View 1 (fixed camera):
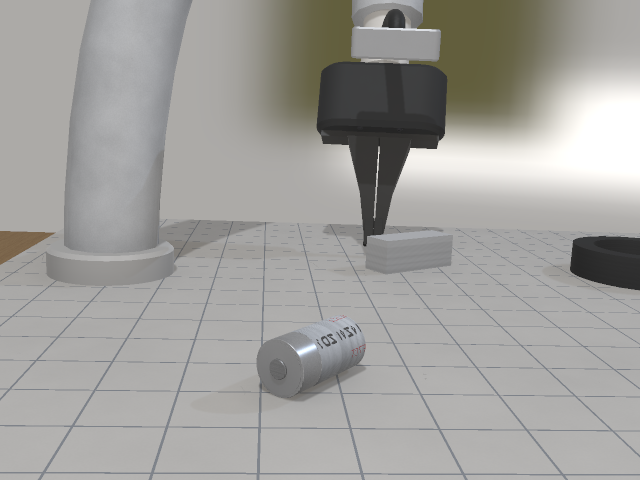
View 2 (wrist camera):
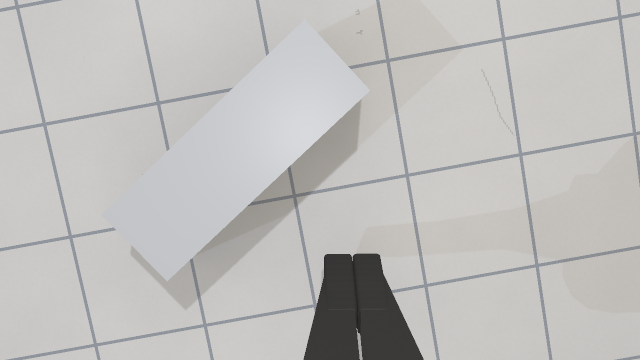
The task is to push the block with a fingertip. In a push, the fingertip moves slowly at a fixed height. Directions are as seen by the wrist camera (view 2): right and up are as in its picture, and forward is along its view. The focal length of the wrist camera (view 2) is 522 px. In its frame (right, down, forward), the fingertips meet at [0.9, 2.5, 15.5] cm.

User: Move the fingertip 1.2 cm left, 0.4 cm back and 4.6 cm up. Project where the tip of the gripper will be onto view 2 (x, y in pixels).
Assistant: [312, 105]

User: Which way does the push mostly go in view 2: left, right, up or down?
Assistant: up

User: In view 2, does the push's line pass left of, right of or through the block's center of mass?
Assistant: Right of it

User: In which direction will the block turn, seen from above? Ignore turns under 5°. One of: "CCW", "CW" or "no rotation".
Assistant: CCW

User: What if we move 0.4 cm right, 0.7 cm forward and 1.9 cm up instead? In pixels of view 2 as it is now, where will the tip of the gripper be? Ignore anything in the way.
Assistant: [362, 201]

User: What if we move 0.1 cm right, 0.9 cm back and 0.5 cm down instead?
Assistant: [356, 288]
